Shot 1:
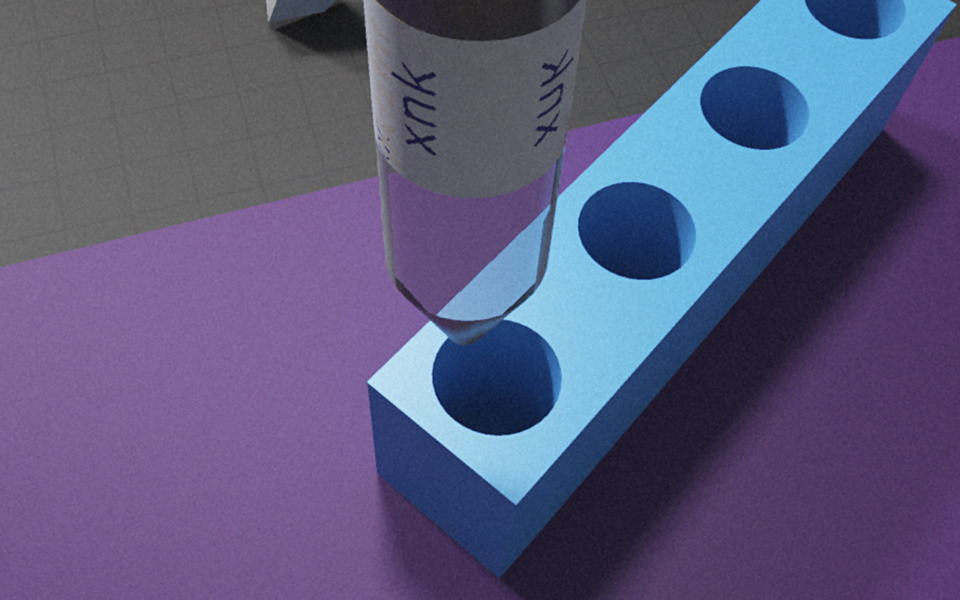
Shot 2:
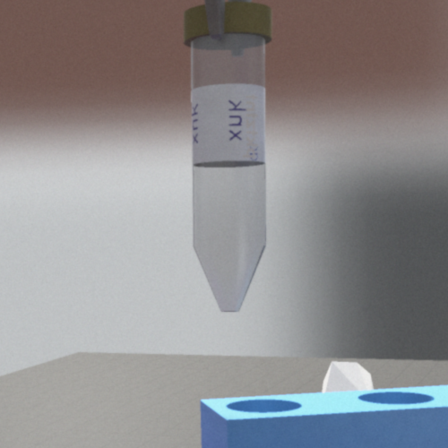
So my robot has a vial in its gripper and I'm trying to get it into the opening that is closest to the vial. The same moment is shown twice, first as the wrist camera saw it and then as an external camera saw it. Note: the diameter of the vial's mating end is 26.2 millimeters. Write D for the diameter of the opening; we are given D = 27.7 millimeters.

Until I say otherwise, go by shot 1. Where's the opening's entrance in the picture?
(496, 375)
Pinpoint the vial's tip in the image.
(464, 329)
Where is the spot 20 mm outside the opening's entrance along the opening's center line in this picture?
(503, 329)
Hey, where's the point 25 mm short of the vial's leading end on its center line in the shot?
(467, 245)
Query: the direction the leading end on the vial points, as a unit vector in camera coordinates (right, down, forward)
[-0.03, 0.55, 0.83]
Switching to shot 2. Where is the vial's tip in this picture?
(229, 311)
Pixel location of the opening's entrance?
(263, 405)
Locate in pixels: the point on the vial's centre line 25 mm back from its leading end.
(229, 242)
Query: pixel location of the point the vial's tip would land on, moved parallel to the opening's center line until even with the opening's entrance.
(232, 407)
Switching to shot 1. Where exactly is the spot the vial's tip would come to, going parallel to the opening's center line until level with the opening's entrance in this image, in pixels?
(458, 411)
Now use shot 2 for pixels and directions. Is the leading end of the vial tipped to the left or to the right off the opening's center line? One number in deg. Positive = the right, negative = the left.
-1
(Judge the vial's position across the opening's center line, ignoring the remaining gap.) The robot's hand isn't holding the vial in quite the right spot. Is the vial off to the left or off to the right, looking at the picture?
It's off to the left.
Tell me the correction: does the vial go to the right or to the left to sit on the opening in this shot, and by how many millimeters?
To the right, 11.5 millimeters
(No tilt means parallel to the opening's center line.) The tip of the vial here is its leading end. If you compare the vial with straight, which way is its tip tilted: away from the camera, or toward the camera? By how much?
Toward the camera, 3 degrees
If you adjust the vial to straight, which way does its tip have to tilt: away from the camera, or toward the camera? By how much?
Away from the camera, 3 degrees
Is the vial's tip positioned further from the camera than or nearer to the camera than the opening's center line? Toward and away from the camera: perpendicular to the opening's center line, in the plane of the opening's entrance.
nearer
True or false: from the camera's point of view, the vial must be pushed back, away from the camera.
True
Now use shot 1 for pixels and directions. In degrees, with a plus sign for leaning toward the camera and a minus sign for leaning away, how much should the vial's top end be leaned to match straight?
+3°
